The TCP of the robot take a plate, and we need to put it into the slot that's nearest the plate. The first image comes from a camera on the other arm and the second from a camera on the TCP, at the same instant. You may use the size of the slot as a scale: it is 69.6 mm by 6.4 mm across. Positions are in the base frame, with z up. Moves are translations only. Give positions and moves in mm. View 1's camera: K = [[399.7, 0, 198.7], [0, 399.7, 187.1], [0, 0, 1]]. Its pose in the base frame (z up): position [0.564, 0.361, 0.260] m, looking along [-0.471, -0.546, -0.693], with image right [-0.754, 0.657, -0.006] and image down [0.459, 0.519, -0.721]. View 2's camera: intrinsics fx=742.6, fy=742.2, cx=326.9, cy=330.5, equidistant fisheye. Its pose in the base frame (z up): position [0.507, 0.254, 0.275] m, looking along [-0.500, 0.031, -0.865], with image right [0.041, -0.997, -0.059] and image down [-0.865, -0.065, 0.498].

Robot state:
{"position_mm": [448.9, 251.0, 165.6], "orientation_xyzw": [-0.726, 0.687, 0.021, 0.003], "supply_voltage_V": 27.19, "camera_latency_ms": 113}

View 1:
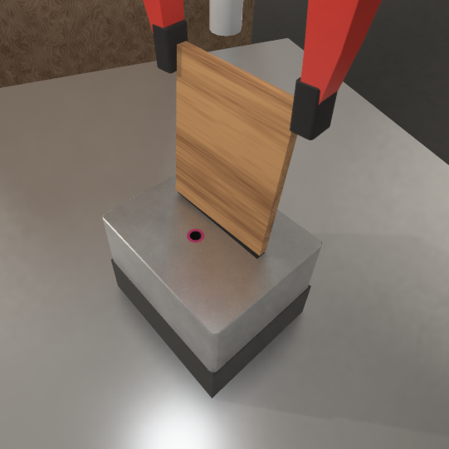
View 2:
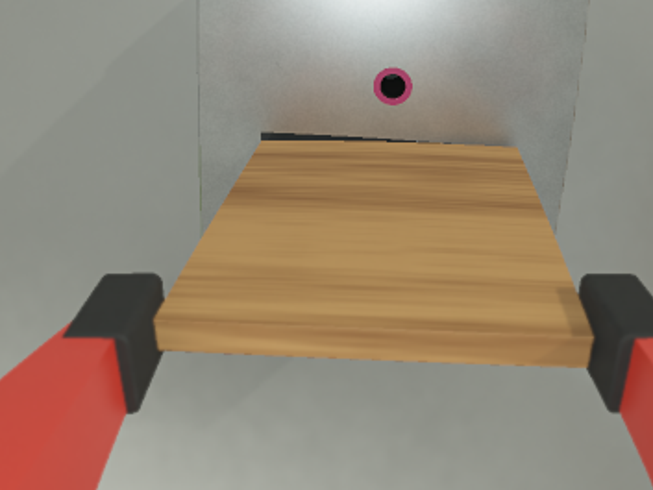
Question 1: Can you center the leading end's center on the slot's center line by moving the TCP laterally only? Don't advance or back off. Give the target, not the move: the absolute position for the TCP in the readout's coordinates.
[448.9, 251.1, 165.6]
